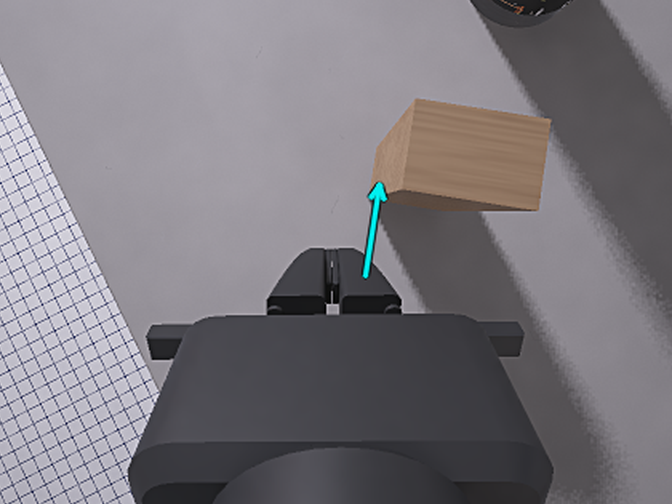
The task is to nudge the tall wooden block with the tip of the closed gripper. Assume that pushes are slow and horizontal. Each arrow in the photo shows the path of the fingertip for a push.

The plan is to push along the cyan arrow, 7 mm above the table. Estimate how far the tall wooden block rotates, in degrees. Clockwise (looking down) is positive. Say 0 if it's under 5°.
19
